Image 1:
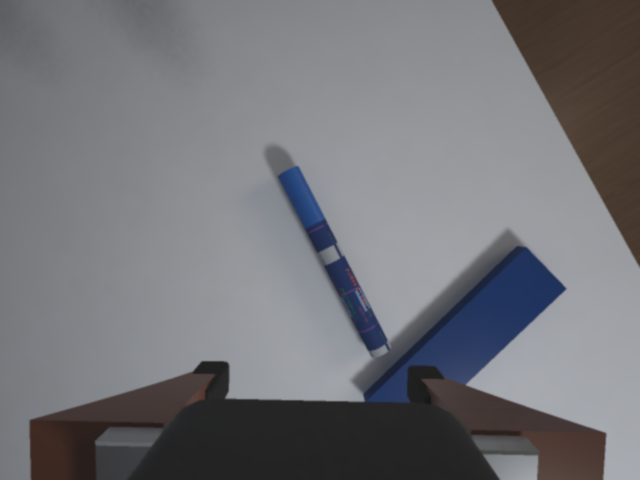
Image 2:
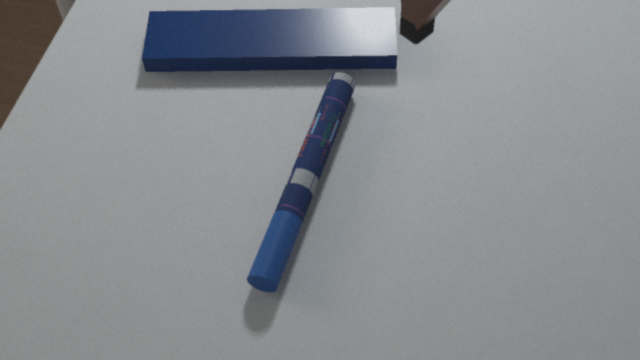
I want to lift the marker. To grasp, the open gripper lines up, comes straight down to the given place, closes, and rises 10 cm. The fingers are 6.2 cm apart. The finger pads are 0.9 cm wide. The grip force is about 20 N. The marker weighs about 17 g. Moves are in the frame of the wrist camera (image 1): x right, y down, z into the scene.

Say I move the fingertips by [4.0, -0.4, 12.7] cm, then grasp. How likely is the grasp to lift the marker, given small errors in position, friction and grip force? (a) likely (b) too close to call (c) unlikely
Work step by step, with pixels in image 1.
Open fingertips: [332, 303] and [420, 304]
Their height above the table: 0.5 cm
Way in: clear.
The fingers overlap it by 1.1 cm from their tips.
Width at the pads: 2.6 cm
Once gripped, the pads press on it head-on.
Weight: about 17 g
Center of mass: [334, 261], 3.4 cm horizontally from the middle of where it's gripped
The pads can hold that.
Answer: a

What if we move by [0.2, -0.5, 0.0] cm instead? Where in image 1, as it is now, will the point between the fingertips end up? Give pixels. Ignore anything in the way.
[324, 364]

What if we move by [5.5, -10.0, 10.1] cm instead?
[406, 158]

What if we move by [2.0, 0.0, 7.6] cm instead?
[355, 326]

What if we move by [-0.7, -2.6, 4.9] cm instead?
[305, 287]
